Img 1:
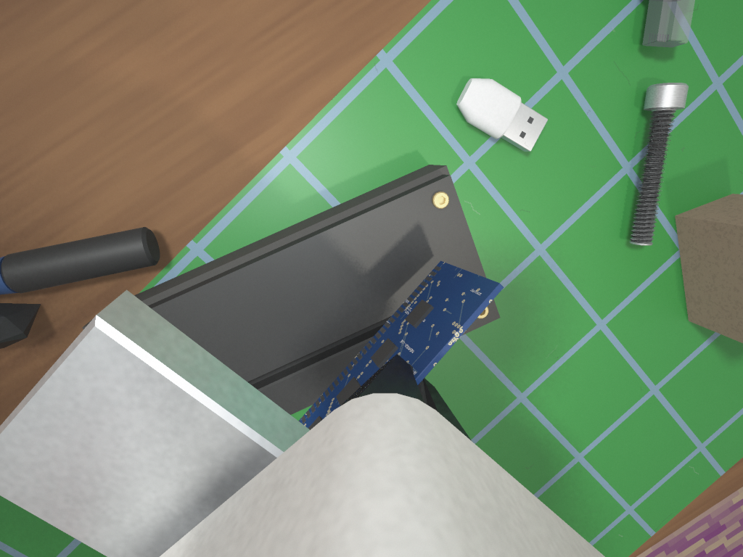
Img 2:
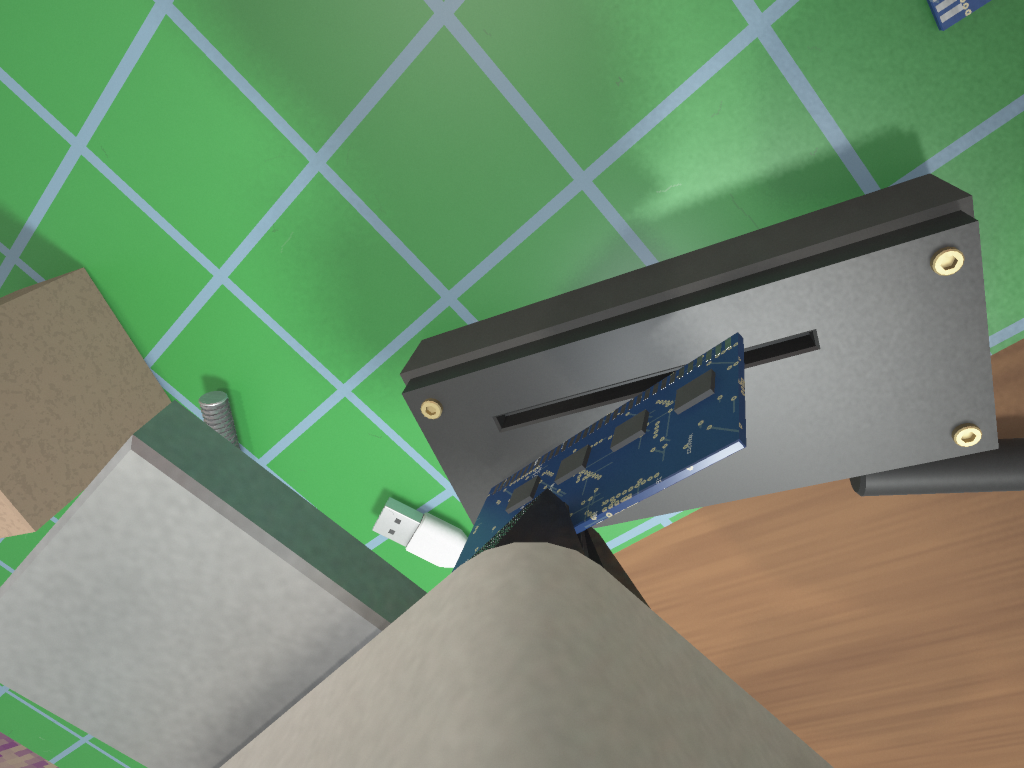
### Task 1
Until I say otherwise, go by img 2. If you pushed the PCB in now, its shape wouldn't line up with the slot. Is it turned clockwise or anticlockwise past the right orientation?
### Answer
It's turned anticlockwise past it.
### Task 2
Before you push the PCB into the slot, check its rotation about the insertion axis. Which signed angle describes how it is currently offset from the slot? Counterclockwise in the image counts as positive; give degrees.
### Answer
+23°
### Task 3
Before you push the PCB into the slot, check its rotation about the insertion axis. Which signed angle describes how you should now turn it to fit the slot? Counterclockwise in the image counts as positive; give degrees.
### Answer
-23°
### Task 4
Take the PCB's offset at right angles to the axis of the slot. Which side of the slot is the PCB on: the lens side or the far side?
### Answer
the far side
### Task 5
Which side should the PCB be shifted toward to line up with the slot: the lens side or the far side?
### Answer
the lens side
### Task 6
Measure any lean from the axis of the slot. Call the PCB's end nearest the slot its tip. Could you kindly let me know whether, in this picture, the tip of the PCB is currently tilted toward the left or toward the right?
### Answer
The tip is tilted toward the right.
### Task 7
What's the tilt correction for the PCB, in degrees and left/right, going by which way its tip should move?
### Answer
7° left
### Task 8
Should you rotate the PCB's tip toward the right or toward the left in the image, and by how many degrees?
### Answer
Toward the left, 7°
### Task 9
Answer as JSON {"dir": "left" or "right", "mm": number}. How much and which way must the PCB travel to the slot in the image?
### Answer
{"dir": "right", "mm": 9}
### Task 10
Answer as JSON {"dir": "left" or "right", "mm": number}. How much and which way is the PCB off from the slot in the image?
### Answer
{"dir": "left", "mm": 9}
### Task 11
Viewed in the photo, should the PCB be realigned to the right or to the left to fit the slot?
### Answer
Right
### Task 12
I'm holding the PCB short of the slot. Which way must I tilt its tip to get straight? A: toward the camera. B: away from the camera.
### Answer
B
